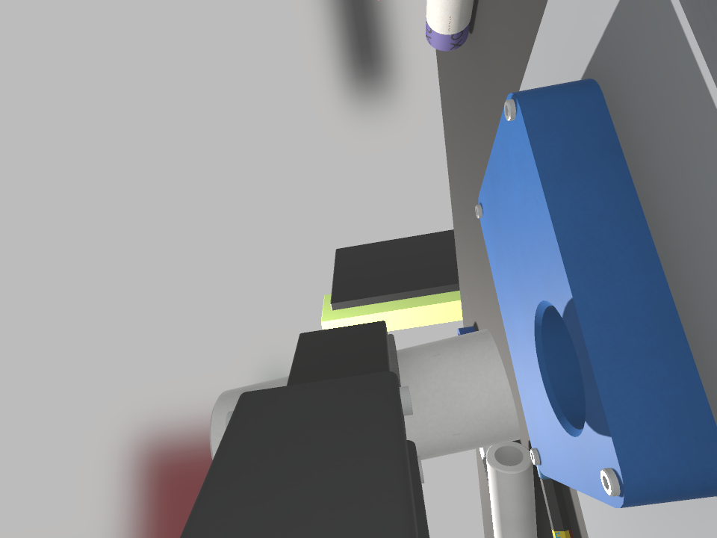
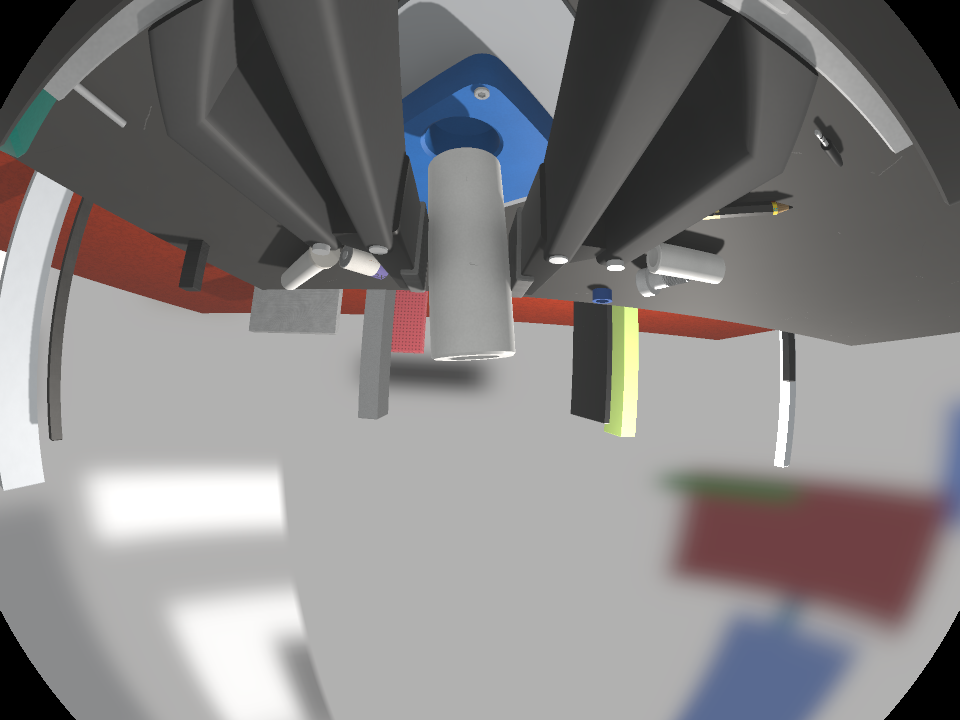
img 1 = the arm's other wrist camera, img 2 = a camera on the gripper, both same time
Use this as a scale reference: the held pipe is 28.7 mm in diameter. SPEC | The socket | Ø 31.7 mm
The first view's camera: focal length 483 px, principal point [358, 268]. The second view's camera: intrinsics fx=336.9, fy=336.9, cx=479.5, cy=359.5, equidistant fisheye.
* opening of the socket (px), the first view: [556, 366]
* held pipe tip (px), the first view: [501, 382]
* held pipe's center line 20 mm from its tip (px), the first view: [426, 399]
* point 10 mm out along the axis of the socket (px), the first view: [517, 372]
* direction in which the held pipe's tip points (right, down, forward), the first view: [0.96, -0.25, -0.11]
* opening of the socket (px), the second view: [461, 143]
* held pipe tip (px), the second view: [464, 169]
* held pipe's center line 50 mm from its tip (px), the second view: [469, 286]
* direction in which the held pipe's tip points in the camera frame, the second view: [-0.05, -1.00, 0.06]
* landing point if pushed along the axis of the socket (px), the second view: [466, 142]
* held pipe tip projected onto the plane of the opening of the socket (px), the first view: [557, 374]
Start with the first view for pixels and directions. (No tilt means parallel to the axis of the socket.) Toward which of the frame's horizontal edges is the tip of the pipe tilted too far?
Toward the top edge
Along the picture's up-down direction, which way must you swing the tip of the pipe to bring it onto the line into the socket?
Downward
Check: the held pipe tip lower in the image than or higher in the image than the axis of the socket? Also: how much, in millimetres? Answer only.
lower, 2.0 mm
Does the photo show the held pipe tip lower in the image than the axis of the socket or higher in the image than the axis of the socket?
lower
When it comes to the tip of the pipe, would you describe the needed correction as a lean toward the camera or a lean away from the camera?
Away
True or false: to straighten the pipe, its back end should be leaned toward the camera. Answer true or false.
true
